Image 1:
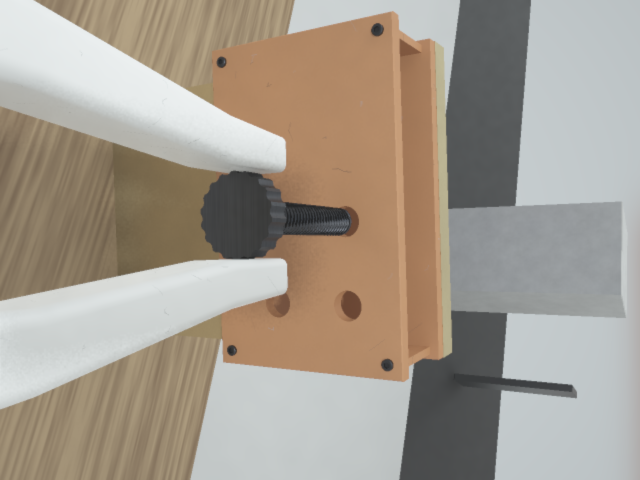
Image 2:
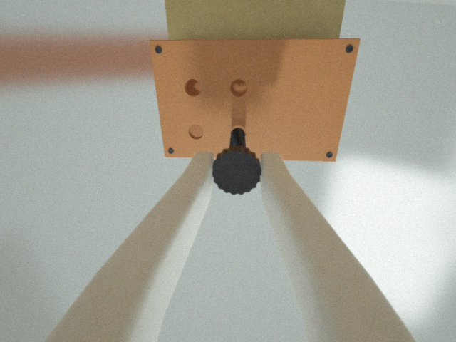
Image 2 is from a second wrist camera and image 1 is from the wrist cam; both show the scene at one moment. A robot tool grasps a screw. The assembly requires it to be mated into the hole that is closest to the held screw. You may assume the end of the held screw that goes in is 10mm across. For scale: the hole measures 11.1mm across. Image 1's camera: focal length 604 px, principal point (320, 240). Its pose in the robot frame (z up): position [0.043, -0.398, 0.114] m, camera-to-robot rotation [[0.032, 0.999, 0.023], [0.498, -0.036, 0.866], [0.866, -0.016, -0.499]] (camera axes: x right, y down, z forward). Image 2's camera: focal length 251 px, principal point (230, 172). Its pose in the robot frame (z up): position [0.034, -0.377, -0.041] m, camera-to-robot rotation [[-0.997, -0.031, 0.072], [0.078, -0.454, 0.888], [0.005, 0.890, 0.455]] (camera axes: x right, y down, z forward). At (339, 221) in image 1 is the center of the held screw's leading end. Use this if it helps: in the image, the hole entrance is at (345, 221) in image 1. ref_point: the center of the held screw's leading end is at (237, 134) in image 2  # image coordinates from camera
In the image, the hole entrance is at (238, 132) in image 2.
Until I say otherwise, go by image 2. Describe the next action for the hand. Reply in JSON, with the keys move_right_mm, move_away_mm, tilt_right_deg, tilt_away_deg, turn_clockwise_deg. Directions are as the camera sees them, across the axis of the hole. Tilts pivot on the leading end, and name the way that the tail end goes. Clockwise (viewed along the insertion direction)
{"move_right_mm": 0.0, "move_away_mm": 0.2, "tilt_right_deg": -2, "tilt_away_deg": 0, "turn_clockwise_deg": 0}

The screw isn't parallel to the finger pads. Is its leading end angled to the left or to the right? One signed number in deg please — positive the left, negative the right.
0
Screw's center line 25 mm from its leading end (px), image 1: (302, 219)
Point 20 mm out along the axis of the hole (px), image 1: (316, 222)
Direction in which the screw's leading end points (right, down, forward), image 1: [0.50, 0.00, 0.87]
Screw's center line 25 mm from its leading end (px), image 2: (237, 147)
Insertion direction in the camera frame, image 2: [0.08, -0.45, 0.89]
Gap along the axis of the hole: 3.7 mm
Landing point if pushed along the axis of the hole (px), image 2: (238, 132)
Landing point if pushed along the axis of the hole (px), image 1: (344, 221)
